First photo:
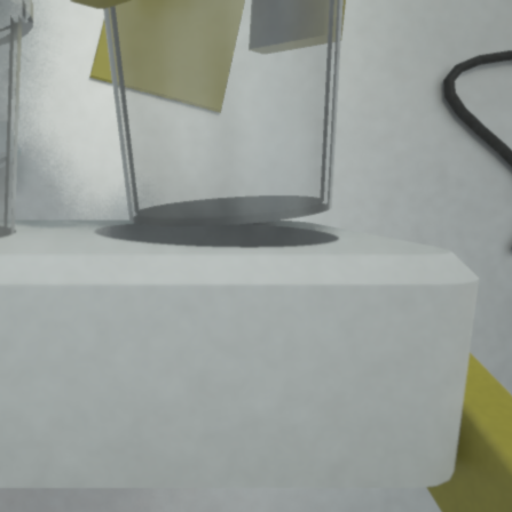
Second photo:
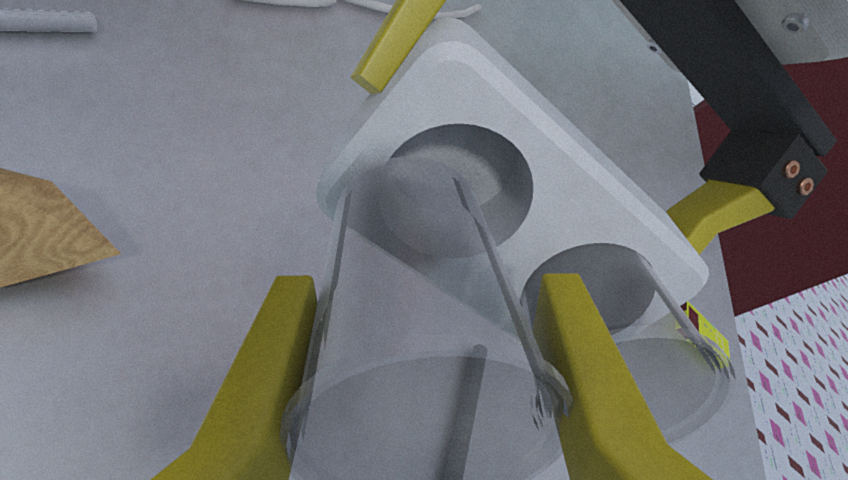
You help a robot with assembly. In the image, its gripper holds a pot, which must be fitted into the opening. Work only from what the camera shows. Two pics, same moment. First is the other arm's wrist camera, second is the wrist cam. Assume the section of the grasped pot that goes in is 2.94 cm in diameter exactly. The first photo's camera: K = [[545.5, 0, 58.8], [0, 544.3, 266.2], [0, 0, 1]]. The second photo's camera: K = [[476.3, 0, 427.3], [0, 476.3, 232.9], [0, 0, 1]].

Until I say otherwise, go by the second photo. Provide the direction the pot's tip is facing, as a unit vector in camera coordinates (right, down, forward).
[-0.09, -0.60, 0.79]
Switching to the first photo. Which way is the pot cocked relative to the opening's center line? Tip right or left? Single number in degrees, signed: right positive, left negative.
5
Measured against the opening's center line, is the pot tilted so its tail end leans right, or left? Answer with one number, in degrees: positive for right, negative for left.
-5
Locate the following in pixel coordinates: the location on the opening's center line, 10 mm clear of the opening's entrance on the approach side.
(213, 158)
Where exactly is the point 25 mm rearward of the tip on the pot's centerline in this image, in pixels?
(218, 40)
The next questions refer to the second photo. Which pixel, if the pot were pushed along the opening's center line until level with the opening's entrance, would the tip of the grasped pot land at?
(407, 214)
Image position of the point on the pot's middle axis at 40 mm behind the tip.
(424, 385)
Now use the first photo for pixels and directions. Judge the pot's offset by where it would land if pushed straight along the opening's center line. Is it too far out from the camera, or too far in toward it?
Too far out from the camera, 10.5 mm.
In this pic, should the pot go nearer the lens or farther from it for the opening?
Nearer
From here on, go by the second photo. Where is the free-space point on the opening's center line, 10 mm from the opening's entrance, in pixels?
(458, 224)
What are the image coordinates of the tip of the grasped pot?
(407, 219)
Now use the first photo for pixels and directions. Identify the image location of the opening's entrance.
(209, 232)
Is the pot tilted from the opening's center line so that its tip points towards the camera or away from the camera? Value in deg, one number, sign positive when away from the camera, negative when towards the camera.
3
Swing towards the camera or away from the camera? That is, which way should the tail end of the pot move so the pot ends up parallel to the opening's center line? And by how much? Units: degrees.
away, 3°
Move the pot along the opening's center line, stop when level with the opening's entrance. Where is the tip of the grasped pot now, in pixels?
(224, 225)
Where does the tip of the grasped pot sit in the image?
(225, 212)
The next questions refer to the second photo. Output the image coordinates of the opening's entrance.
(455, 197)
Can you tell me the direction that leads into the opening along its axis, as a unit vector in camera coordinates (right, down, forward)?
[-0.01, -0.57, 0.82]
